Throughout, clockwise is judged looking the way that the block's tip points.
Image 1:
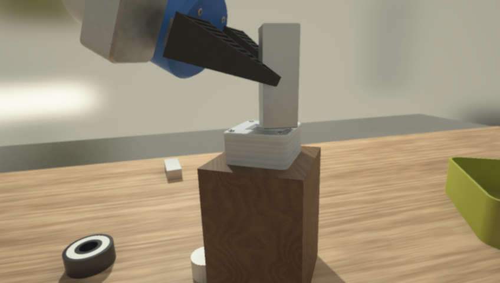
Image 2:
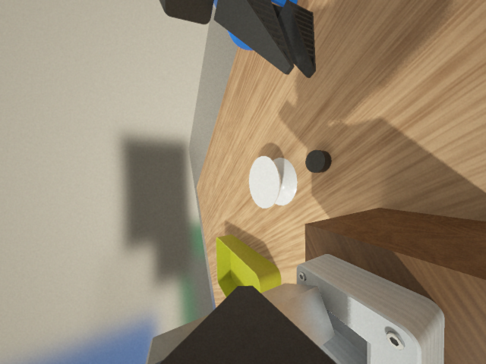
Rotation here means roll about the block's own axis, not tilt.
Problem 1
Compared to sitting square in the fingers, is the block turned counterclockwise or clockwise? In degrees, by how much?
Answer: counterclockwise, 28.5 deg
